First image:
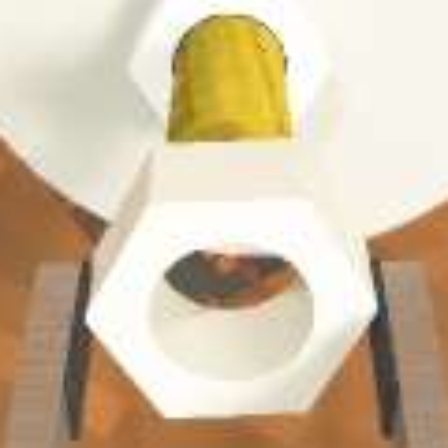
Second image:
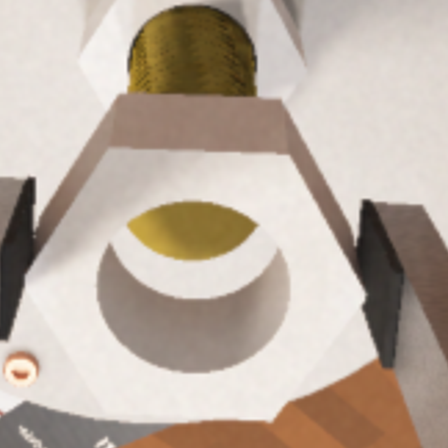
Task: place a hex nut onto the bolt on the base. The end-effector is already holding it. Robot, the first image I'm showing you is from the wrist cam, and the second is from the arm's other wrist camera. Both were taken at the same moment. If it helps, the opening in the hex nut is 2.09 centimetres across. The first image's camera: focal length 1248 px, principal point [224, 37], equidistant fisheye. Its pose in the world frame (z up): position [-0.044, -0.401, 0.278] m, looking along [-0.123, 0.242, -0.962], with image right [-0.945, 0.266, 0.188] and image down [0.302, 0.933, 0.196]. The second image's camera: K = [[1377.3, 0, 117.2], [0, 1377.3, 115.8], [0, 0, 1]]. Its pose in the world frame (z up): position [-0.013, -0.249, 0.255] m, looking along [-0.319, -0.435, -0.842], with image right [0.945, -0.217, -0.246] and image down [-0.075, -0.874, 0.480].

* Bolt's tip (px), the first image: [229, 177]
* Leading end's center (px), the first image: [229, 246]
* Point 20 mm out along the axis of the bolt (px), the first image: [230, 241]
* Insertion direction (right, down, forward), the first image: [0.00, -0.32, 0.95]
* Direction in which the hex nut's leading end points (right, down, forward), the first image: [-0.01, -0.35, 0.94]
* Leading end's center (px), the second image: [194, 221]
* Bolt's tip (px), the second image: [191, 198]
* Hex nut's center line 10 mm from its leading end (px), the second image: [193, 259]
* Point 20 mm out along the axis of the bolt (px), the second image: [191, 276]
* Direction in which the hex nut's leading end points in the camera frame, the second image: [0.06, -0.36, 0.93]
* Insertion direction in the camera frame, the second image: [0.05, -0.40, 0.92]
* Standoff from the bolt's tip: 13.9 mm
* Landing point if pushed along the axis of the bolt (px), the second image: [194, 170]
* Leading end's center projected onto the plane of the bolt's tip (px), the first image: [229, 201]
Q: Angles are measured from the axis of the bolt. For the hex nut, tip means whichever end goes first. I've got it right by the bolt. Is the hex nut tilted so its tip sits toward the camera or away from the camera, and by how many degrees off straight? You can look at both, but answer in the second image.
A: Tip away from the camera, 2°
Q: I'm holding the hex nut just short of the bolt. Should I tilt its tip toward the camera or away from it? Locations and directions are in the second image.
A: Toward the camera.
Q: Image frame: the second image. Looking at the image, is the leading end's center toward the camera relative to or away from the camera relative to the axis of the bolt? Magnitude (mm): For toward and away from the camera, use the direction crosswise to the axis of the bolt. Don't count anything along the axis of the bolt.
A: Toward, 3.9 mm
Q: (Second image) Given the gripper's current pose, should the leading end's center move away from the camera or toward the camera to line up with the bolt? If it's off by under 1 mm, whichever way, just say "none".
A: Away
